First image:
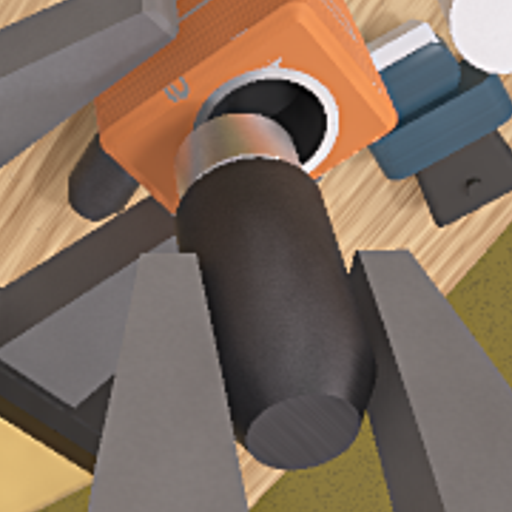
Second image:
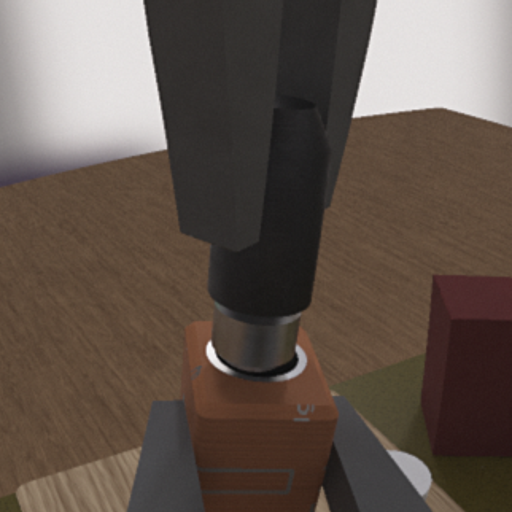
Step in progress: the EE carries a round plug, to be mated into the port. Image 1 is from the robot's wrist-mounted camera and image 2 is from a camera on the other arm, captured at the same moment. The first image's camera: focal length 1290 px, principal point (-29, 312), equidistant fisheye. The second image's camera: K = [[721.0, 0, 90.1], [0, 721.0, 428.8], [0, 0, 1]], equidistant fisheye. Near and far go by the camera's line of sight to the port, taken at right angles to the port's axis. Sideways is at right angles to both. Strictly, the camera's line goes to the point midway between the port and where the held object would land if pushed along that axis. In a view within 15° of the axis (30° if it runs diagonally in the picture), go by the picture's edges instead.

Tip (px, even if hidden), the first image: (232, 152)
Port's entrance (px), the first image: (266, 130)
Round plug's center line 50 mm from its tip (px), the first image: (302, 430)
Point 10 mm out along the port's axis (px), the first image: (280, 175)
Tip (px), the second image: (251, 355)
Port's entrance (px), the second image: (256, 354)
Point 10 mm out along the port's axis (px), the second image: (262, 311)
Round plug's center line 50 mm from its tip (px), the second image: (277, 103)
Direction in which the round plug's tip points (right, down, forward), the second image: [0.01, 0.79, 0.61]
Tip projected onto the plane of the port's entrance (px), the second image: (250, 367)
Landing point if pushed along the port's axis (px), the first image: (228, 140)
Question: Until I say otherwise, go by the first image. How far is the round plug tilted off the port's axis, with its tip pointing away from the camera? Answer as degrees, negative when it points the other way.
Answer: 0
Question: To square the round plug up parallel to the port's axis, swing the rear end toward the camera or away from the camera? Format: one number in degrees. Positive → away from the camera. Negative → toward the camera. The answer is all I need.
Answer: 0
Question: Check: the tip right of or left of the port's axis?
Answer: Left
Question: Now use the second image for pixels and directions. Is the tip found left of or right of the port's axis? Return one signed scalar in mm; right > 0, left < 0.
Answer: -1.0
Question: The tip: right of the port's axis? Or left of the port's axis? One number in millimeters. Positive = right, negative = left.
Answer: -1.0
